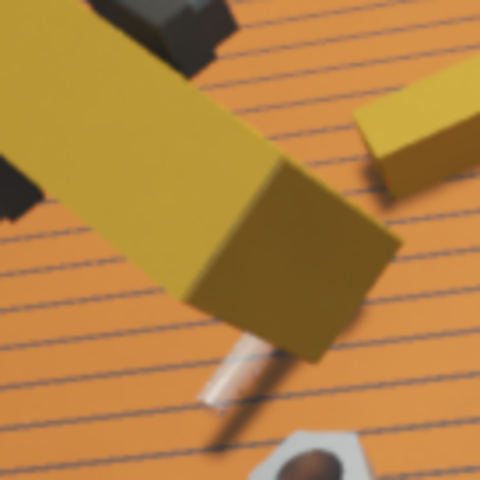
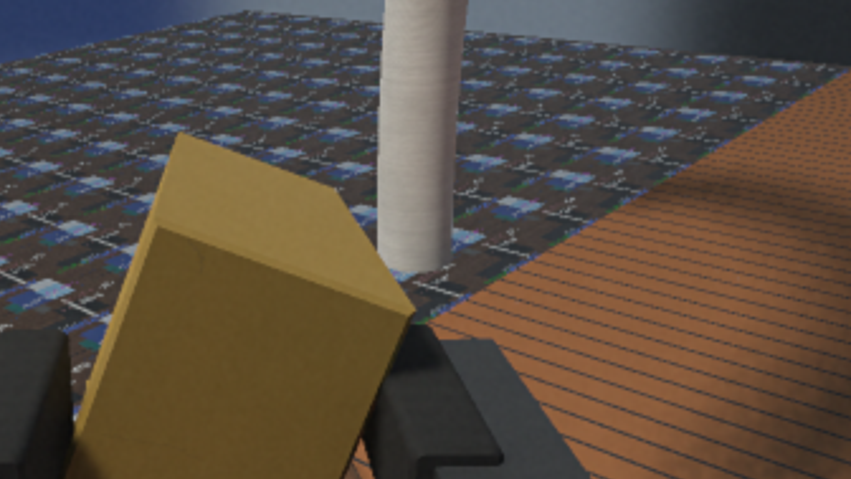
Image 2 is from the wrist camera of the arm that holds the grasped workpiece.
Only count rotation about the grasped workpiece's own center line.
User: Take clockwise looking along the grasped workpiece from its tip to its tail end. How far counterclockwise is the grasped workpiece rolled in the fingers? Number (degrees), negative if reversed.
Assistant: +21.0
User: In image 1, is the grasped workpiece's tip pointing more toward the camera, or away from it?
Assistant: Toward
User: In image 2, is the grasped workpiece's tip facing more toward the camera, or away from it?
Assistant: Away
